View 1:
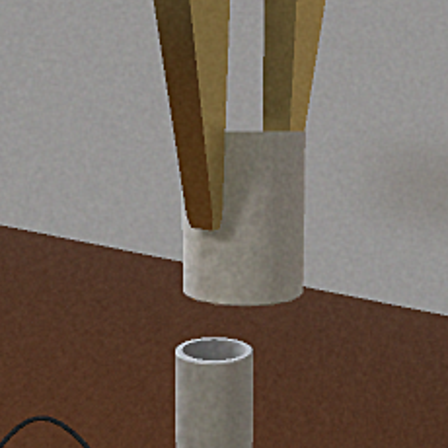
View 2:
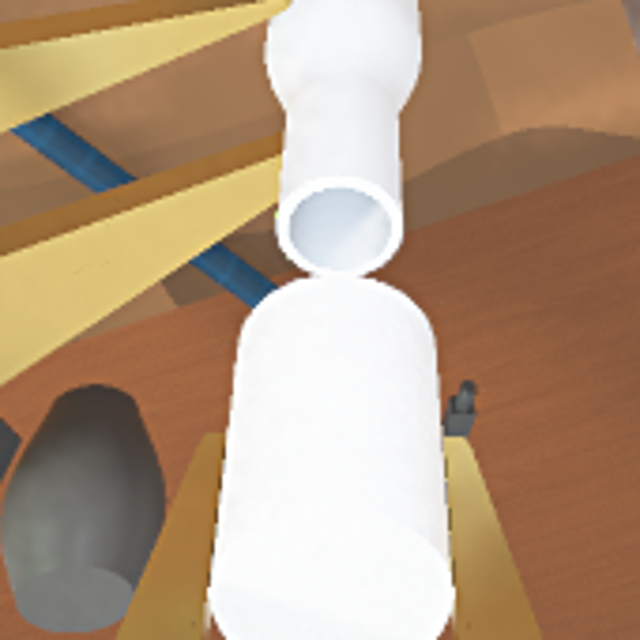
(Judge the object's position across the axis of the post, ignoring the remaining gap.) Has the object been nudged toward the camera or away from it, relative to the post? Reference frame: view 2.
Away from it
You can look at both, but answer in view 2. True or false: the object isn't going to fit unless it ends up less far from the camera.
True
